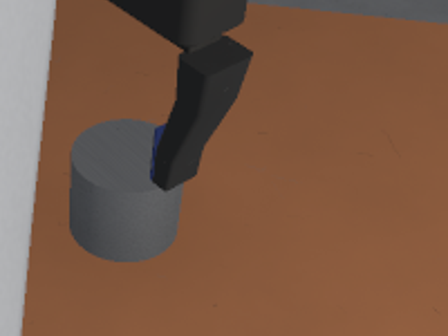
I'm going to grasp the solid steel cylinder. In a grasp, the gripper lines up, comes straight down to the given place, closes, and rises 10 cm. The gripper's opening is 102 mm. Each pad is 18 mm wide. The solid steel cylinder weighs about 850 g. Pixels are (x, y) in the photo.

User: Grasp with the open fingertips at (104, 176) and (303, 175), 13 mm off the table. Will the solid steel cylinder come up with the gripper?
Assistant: No.
